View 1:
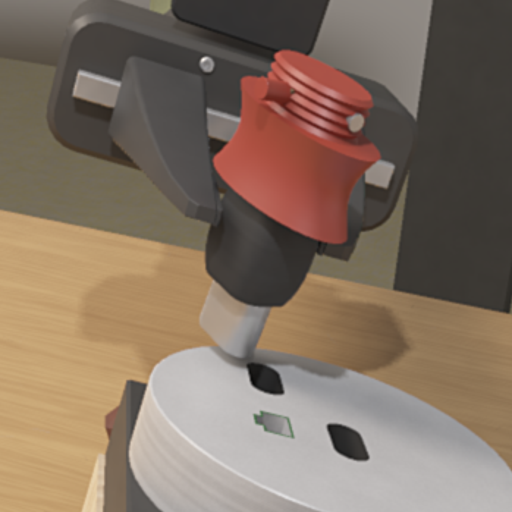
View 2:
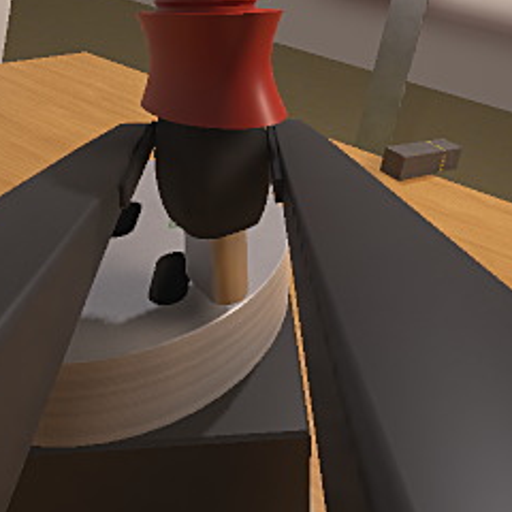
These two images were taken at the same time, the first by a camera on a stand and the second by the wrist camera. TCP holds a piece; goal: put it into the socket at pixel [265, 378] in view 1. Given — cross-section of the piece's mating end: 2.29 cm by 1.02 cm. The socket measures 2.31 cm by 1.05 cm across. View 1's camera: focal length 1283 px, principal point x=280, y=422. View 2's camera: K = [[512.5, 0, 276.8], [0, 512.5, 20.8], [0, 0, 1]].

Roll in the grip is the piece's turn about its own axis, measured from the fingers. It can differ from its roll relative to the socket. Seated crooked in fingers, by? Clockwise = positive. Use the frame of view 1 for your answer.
-30°
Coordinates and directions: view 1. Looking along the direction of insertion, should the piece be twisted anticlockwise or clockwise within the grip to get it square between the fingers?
clockwise
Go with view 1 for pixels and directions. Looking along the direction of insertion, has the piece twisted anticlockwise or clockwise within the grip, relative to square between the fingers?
anticlockwise
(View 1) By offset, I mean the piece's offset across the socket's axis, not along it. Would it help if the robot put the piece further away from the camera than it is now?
No
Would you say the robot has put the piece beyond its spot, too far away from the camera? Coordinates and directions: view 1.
Yes
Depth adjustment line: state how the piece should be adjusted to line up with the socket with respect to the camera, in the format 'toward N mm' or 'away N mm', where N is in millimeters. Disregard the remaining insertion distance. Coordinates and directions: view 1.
toward 8.0 mm
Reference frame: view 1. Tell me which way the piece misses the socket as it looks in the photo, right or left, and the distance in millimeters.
Left, 14.8 millimeters
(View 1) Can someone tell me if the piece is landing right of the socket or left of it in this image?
It's landing left of it.
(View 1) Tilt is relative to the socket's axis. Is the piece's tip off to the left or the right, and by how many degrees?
The left, 3°
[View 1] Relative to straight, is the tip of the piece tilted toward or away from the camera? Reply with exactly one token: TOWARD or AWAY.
AWAY
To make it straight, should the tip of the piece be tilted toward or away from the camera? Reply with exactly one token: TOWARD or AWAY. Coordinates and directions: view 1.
TOWARD
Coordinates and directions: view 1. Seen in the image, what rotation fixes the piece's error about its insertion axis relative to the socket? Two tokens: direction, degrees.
clockwise 31
